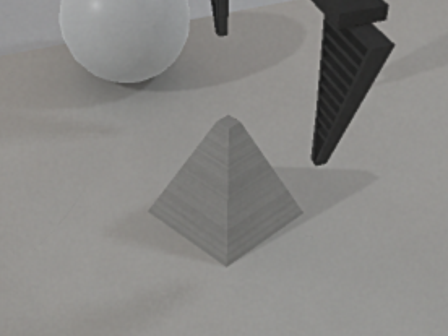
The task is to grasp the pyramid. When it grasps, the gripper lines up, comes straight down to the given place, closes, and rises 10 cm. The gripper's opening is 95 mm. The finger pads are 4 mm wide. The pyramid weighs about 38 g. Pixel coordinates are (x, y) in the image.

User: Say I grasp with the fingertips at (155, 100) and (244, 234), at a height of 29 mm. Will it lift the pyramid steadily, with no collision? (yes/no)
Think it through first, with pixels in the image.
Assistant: Way in: clear.
The fingers overlap it by 7 mm from their tips.
They meet a corner or a slope.
That's too steep for friction to hold.
Answer: no
